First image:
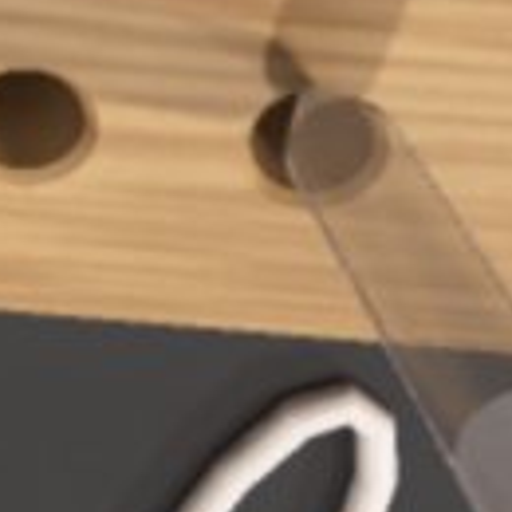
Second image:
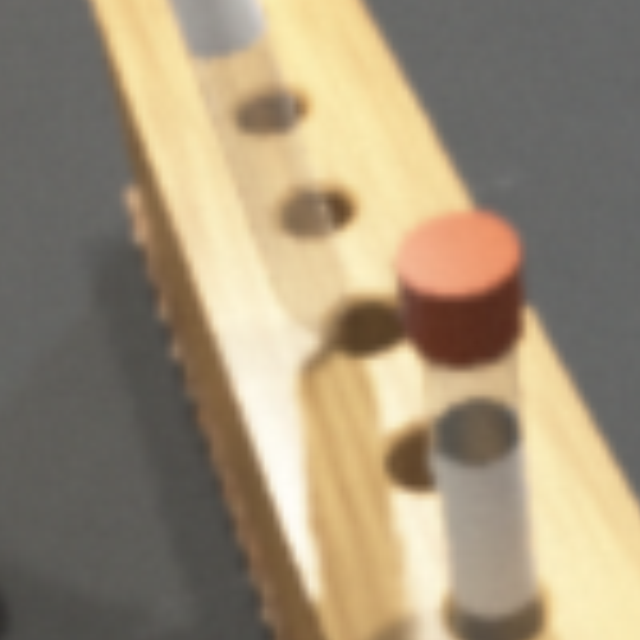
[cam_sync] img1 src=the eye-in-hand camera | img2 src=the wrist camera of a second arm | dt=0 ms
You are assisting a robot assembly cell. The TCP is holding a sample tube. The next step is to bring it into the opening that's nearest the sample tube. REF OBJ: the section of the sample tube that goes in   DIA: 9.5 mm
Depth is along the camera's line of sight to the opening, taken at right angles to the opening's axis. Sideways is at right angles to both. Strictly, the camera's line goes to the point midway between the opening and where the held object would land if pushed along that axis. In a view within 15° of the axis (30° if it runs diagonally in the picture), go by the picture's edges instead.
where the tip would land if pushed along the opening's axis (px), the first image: [310, 94]
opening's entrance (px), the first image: [314, 148]
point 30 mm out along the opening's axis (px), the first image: [397, 400]
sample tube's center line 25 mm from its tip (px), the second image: [274, 179]
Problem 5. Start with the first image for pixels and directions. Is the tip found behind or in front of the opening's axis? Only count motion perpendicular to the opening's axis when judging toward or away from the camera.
in front
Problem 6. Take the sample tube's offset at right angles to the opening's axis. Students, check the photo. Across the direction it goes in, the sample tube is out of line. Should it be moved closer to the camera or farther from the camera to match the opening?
Farther
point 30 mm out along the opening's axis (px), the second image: [339, 137]
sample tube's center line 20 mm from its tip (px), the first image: [393, 230]
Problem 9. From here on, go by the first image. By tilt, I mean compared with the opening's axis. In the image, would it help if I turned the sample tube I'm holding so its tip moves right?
Yes
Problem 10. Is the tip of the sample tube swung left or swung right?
It's swung left.
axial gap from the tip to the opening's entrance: 0.8 mm
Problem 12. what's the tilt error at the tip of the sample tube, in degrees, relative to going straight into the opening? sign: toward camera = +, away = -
-4°
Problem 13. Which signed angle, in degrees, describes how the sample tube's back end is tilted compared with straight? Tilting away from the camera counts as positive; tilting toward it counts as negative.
-4°
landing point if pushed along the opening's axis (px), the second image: [328, 341]
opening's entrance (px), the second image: [367, 324]
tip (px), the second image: [328, 336]
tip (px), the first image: [312, 99]
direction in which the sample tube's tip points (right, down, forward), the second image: [0.22, 0.79, 0.57]
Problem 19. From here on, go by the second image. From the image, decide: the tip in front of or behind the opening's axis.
in front
